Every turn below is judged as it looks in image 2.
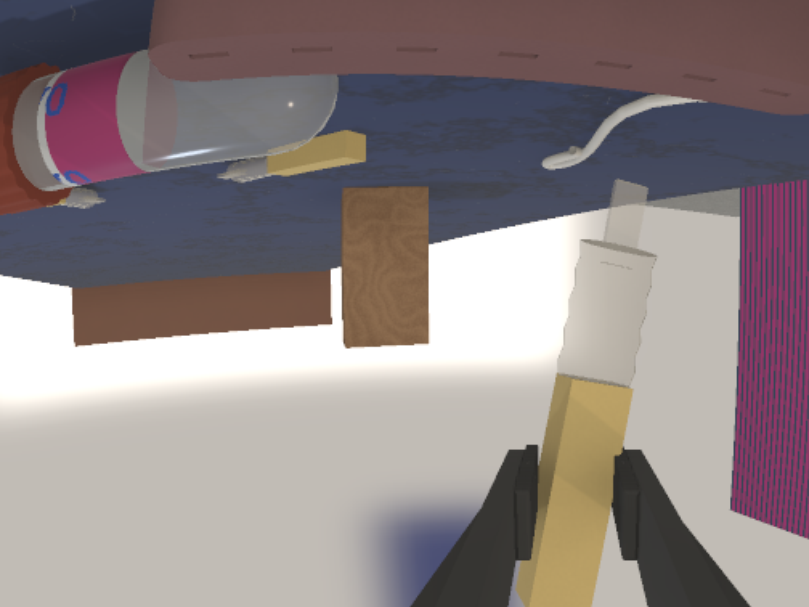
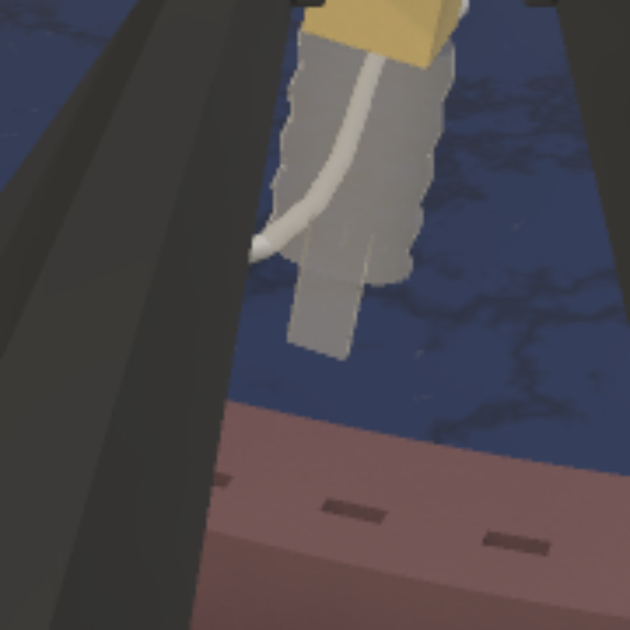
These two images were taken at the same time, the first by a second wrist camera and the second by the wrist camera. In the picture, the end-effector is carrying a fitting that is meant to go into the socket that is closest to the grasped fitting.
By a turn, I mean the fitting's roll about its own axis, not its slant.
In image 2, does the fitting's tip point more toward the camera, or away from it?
away
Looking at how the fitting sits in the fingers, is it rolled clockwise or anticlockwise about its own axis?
clockwise
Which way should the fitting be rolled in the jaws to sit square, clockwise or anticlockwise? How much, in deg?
17° anticlockwise
